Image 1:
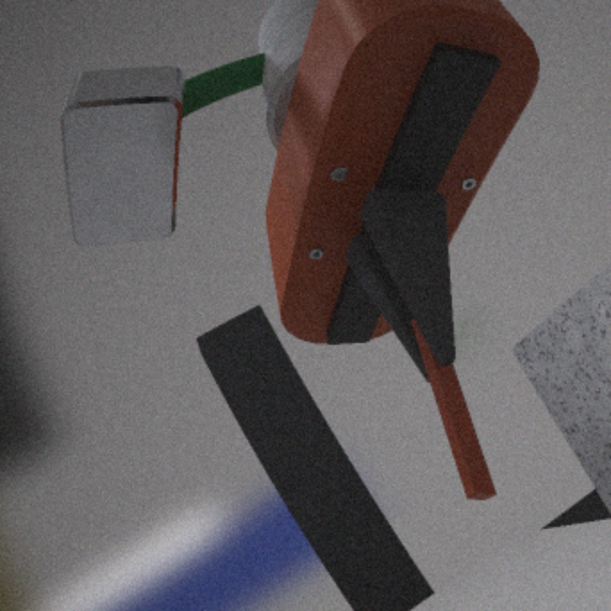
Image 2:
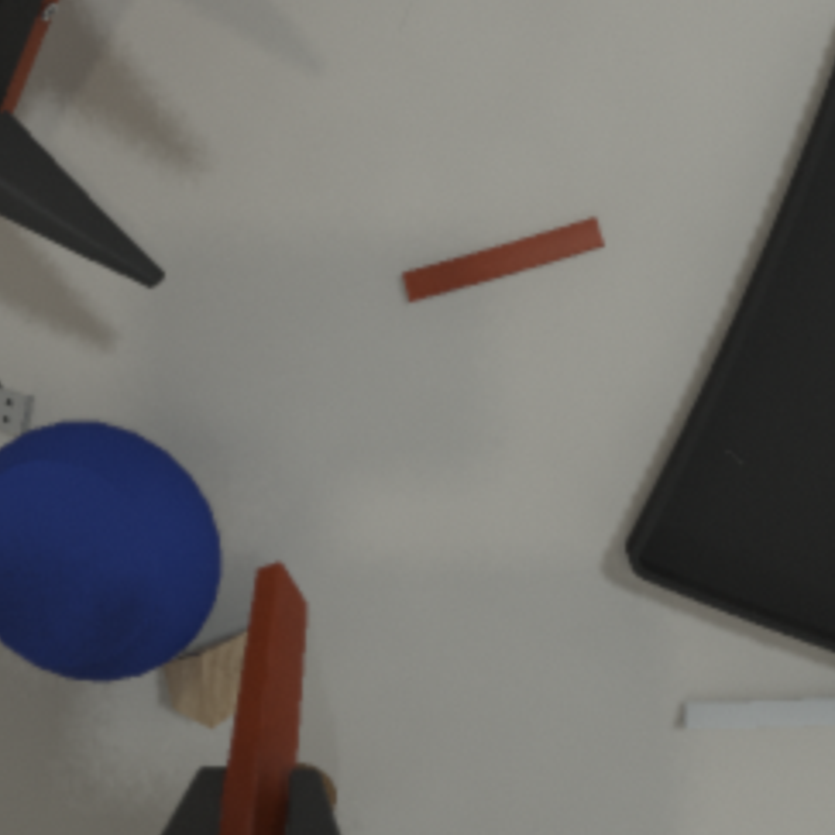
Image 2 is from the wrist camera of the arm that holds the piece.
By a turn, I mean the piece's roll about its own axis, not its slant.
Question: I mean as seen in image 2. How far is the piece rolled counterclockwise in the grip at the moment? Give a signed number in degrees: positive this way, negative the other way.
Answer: 25
